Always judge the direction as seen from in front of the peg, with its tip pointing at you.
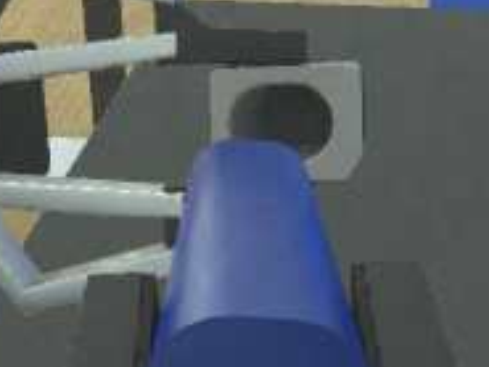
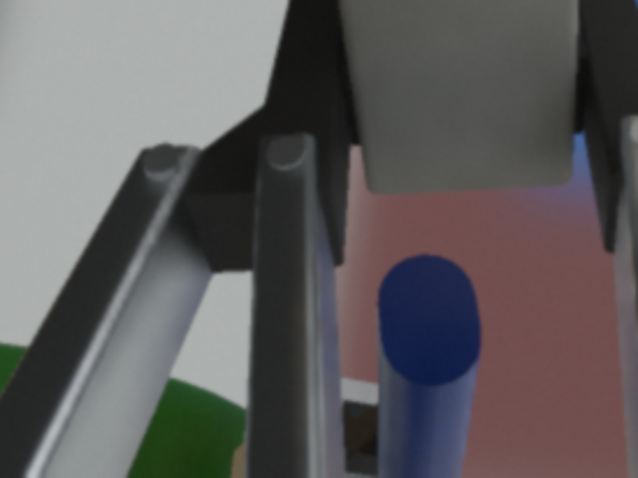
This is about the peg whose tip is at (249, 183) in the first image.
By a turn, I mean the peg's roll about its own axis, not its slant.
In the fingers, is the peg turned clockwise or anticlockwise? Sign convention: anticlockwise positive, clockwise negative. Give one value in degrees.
6.4

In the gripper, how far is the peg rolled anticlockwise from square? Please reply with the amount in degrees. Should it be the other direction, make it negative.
6.4
